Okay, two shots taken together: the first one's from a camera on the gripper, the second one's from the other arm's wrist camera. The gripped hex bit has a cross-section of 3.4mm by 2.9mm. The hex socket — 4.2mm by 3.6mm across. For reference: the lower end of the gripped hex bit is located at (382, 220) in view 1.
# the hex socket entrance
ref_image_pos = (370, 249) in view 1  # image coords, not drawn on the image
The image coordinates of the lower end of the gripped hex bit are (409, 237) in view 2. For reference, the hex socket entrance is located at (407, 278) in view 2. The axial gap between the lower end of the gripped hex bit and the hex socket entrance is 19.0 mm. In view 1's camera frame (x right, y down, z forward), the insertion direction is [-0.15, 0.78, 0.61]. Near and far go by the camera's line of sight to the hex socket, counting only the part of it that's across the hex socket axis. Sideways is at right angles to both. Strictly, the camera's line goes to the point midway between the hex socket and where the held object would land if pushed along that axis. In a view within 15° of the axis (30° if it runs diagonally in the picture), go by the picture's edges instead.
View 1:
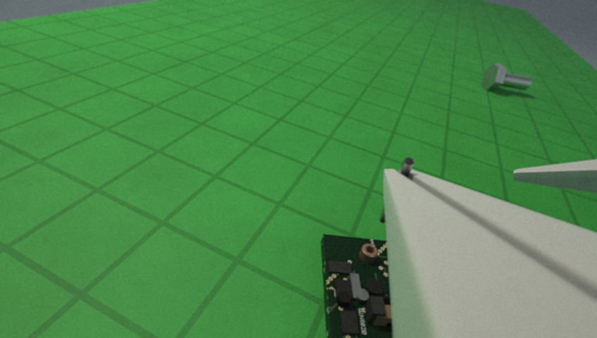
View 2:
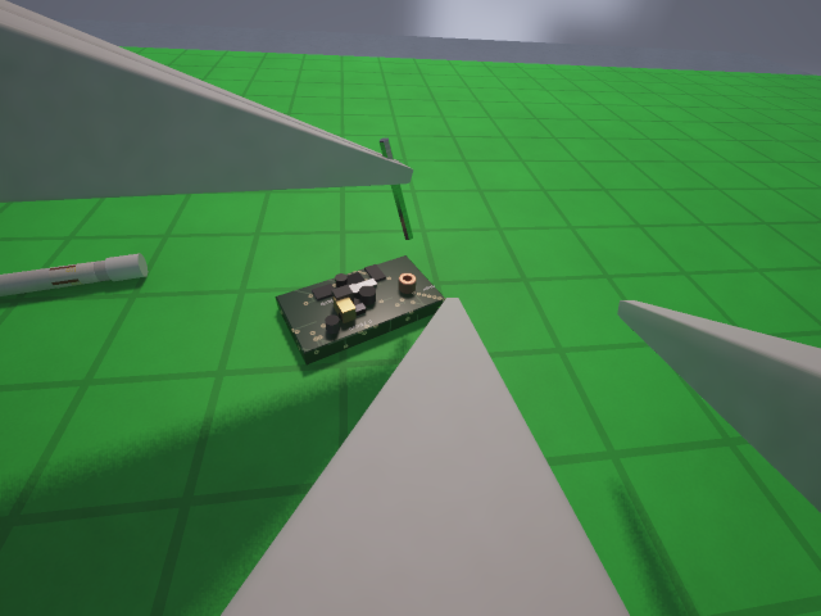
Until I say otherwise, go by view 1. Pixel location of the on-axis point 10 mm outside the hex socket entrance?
(377, 234)
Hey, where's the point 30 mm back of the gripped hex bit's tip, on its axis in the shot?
(403, 173)
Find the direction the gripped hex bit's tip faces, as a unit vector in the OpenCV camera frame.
[-0.01, 0.63, 0.78]
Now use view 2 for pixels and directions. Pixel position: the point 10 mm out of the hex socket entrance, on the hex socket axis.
(409, 258)
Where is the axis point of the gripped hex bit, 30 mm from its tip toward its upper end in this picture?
(389, 159)
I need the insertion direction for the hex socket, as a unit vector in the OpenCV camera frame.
[-0.07, 0.72, 0.69]
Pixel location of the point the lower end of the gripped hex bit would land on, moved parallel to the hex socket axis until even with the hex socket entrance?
(406, 277)
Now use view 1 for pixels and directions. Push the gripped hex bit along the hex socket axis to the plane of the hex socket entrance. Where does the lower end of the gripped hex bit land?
(369, 249)
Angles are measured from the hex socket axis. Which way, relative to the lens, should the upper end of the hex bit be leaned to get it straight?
Away from the lens
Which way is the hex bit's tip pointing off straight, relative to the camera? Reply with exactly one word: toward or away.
away
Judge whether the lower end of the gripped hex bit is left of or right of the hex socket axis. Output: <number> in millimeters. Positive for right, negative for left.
0
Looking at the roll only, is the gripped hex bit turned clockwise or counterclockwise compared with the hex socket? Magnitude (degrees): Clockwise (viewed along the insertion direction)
Hard to tell from this view: somewhere between 7° clockwise and 28° counterclockwise. I'd look again from closer, or from another side.
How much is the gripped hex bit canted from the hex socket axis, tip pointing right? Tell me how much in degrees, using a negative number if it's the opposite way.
+1
